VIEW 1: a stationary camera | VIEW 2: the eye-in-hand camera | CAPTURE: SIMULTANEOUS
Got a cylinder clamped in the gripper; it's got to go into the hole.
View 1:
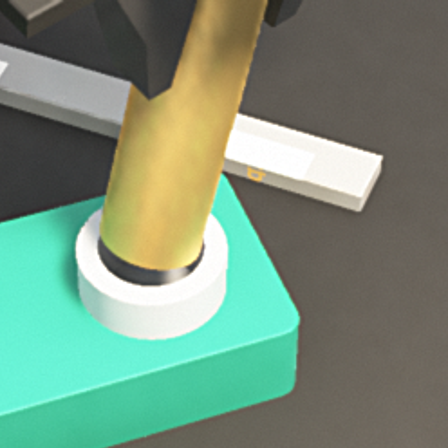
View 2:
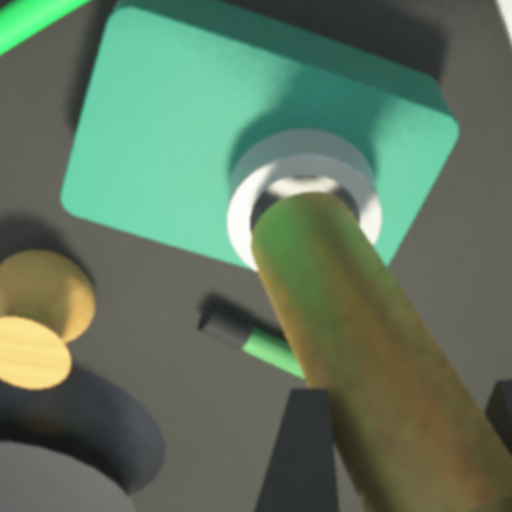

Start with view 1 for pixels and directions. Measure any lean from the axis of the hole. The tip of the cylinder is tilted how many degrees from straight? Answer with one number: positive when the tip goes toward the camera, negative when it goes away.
+9°
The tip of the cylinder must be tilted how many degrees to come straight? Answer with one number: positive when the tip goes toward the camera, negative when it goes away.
-9°
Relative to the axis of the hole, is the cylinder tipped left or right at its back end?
right
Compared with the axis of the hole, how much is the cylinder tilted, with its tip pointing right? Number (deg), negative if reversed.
-13
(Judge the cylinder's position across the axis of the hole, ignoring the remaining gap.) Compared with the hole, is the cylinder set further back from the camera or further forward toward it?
Further forward
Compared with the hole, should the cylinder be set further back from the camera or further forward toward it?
Further back
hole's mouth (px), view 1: (151, 246)
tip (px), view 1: (150, 236)
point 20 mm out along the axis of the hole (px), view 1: (149, 186)
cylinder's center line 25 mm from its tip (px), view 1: (171, 150)
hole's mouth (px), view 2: (304, 223)
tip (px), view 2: (302, 237)
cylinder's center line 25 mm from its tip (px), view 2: (340, 307)
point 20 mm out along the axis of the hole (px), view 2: (309, 277)
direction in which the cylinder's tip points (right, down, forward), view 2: [-0.26, -0.47, 0.84]
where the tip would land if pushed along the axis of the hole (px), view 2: (301, 225)
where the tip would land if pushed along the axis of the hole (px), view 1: (150, 249)
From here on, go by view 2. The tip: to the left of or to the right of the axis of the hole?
left
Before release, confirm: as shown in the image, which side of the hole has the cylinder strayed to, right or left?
Left
